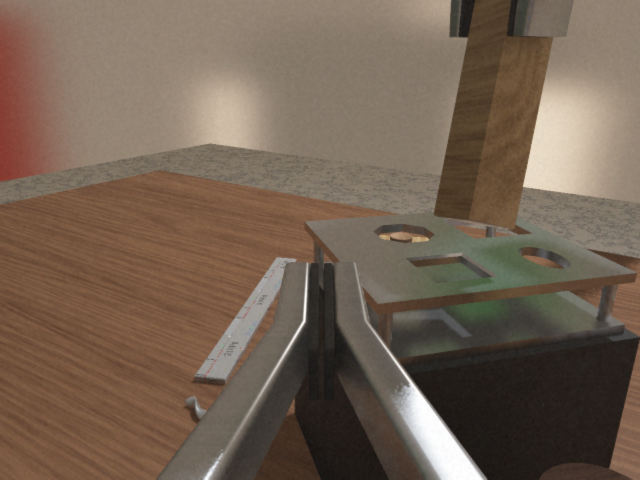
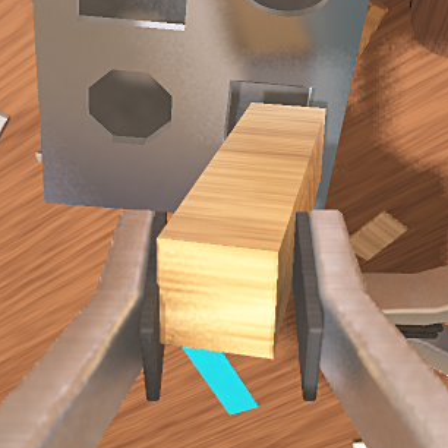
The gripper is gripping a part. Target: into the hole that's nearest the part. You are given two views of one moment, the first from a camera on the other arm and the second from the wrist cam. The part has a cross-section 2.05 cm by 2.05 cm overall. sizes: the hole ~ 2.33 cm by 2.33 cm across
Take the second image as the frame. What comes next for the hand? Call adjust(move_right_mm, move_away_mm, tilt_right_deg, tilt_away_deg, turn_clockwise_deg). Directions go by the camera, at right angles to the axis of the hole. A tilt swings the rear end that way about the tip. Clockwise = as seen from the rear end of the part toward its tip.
adjust(-5.0, 4.0, 10, 17, 6)
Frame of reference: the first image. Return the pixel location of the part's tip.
(472, 222)
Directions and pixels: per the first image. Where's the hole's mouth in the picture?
(450, 266)
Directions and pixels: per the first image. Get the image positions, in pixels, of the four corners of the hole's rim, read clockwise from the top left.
(408, 258), (461, 253), (494, 275), (436, 282)
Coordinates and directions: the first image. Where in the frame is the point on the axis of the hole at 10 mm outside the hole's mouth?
(452, 241)
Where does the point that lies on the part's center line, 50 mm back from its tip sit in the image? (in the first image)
(500, 85)
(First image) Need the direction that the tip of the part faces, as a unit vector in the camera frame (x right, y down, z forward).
[-0.18, 0.98, 0.05]
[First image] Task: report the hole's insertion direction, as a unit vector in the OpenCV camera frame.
[-0.02, 0.94, 0.33]
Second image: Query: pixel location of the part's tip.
(286, 140)
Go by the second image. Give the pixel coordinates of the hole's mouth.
(267, 120)
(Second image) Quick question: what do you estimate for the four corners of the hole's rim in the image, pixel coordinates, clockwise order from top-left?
(232, 82), (311, 89), (299, 155), (225, 149)
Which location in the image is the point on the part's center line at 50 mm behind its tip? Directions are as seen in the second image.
(256, 208)
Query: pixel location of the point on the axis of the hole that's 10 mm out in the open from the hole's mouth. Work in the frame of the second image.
(268, 138)
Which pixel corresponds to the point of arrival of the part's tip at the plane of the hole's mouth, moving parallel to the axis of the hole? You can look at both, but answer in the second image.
(283, 107)
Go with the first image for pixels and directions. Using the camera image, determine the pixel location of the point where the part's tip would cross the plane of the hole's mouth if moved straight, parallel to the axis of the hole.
(467, 269)
